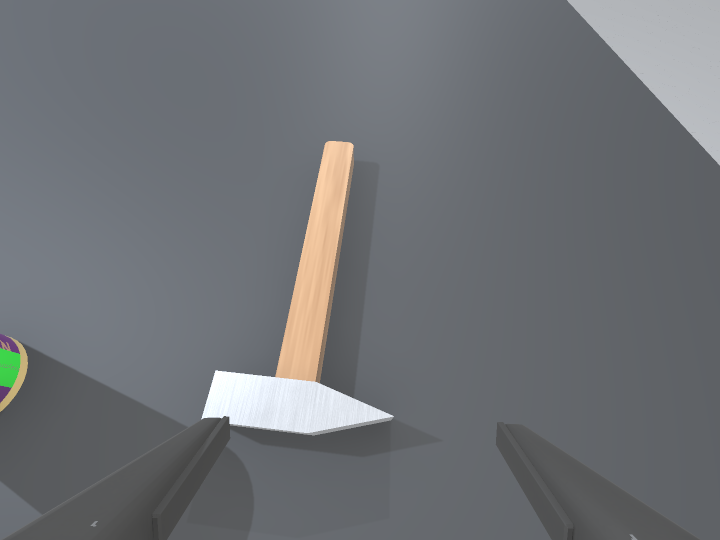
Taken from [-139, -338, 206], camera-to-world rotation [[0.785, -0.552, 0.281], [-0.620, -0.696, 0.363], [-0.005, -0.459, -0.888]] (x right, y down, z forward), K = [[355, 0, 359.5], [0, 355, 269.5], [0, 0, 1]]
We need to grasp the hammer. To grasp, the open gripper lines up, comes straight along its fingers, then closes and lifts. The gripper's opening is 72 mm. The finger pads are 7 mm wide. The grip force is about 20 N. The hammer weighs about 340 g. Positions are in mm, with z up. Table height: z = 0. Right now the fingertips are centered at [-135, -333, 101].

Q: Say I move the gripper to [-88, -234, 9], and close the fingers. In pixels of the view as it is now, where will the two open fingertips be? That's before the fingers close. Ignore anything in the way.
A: [266, 254] and [378, 256]

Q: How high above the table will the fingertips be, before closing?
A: 9 mm

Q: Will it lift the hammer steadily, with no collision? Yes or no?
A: No

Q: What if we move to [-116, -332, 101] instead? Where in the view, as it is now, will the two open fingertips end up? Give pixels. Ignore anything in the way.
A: [286, 379] and [537, 384]

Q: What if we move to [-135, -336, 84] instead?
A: [252, 437] and [483, 442]

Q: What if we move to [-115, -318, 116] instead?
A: [250, 322] and [522, 327]

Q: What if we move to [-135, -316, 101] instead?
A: [201, 375] and [450, 380]

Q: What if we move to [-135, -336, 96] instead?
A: [241, 436] and [498, 442]

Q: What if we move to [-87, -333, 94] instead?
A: [368, 328] and [589, 332]

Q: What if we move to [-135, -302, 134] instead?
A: [110, 295] and [439, 300]
